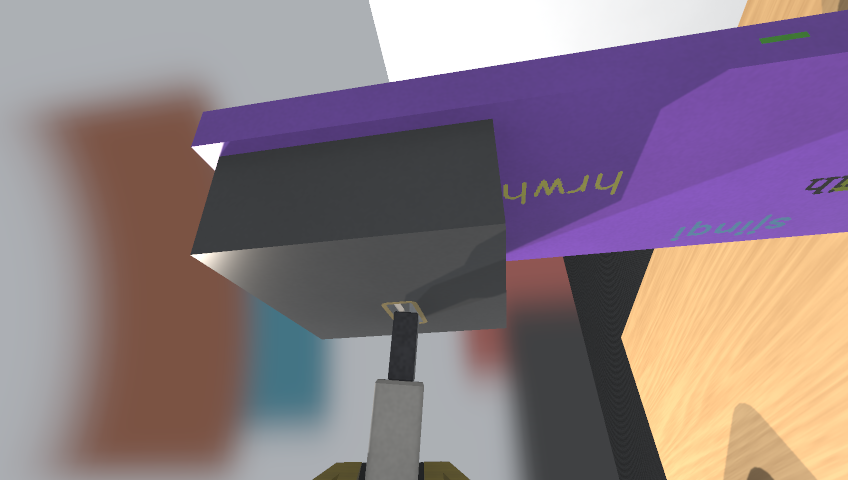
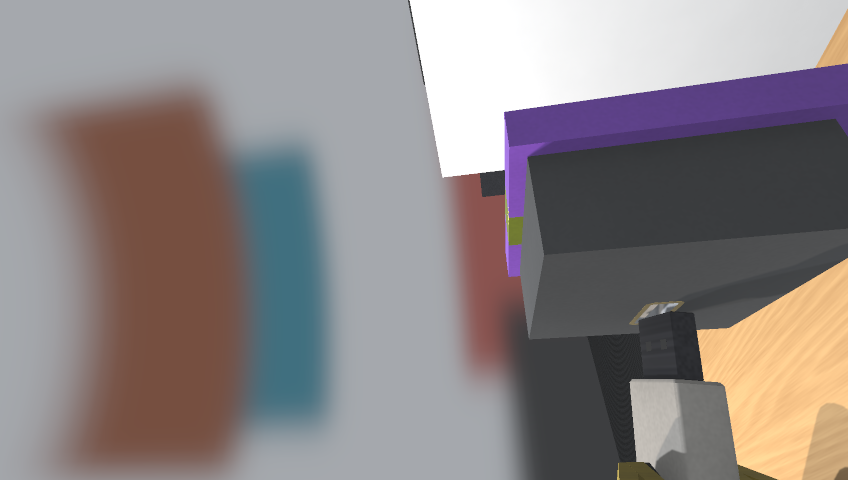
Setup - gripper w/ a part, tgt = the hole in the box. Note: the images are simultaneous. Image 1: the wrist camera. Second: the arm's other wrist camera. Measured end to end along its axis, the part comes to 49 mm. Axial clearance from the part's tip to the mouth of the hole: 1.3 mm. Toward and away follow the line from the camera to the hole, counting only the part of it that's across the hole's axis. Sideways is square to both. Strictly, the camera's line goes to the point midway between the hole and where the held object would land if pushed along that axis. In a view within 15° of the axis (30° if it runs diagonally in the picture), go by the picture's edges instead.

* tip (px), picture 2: (664, 316)
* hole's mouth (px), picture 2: (654, 313)
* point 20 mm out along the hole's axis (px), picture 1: (404, 421)
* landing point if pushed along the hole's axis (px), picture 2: (662, 310)
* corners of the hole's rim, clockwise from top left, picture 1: (385, 304), (411, 302), (423, 322), (400, 323)

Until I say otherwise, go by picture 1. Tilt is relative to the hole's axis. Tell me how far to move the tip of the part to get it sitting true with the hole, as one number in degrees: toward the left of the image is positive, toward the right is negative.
4°

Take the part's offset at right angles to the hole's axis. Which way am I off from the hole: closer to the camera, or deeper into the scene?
Closer to the camera.

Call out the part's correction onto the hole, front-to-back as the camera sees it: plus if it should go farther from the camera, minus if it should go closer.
+2 mm
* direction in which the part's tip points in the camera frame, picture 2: [0.07, -0.94, 0.32]
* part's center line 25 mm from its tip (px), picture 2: (681, 458)
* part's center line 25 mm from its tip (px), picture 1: (395, 458)
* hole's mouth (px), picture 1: (405, 313)
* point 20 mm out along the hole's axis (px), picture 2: (686, 421)
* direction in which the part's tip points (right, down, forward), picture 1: [0.07, -0.94, 0.32]
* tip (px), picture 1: (407, 316)

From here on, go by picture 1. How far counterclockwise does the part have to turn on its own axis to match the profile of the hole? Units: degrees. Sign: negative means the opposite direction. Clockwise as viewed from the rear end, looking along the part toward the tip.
11

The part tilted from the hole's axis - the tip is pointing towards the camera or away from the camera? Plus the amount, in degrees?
towards, 10°
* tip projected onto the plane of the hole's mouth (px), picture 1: (407, 310)

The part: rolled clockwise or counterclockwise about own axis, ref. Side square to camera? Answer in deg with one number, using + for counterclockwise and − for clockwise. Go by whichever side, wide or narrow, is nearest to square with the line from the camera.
3

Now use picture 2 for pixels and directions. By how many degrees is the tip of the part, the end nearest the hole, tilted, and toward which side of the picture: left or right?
9° to the right
